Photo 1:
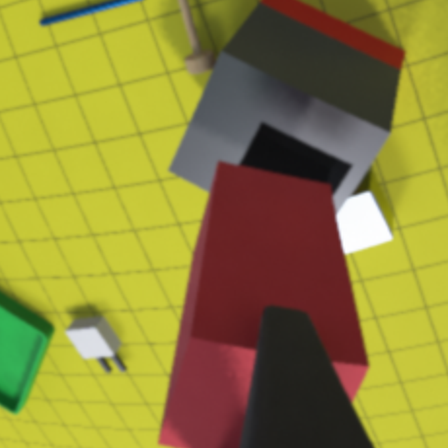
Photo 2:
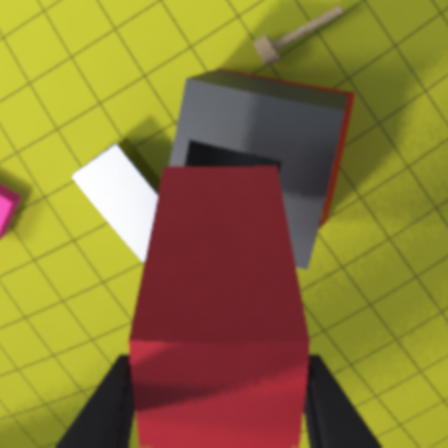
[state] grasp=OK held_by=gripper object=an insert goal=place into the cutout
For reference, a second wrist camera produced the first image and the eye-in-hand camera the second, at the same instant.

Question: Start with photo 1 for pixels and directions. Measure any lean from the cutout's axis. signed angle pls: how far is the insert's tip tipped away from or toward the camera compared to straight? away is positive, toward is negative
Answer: +14.1°
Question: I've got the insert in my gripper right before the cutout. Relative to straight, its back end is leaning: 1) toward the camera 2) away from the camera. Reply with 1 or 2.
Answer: 1
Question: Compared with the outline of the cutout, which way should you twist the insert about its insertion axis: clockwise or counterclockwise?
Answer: Twist it clockwise.
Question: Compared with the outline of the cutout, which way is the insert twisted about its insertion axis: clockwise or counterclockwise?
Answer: It's twisted counterclockwise.
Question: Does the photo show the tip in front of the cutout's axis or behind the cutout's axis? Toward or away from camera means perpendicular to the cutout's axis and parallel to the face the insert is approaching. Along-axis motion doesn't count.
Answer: in front
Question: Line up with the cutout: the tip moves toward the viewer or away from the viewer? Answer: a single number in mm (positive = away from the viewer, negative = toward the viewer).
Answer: 6
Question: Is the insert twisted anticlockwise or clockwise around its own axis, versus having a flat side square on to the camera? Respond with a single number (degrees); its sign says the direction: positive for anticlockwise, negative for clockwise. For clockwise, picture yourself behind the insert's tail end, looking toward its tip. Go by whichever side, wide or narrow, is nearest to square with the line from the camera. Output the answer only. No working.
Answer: -13.9
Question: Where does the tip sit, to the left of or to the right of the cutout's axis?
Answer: left
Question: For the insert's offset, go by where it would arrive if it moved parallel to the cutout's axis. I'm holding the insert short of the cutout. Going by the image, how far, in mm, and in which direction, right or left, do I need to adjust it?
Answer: 3 mm, right
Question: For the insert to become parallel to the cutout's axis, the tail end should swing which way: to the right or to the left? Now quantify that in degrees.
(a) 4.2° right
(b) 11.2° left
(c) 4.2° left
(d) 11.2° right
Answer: b
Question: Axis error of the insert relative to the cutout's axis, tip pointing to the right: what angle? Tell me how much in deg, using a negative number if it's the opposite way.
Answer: -11.2
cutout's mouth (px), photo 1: x=287, y=178
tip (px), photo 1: x=260, y=220
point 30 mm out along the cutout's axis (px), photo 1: x=268, y=223
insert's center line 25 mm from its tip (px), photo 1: x=260, y=258
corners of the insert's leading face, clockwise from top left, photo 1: x=218, y=160, x=330, y=184, x=299, y=274, x=193, y=252
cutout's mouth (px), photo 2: x=226, y=194
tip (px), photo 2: x=220, y=214
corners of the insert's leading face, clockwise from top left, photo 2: x=163, y=166, x=276, y=166, x=273, y=257, x=166, y=257
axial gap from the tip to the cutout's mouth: 36 mm
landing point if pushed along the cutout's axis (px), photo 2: x=240, y=189
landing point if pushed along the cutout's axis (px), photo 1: x=284, y=165
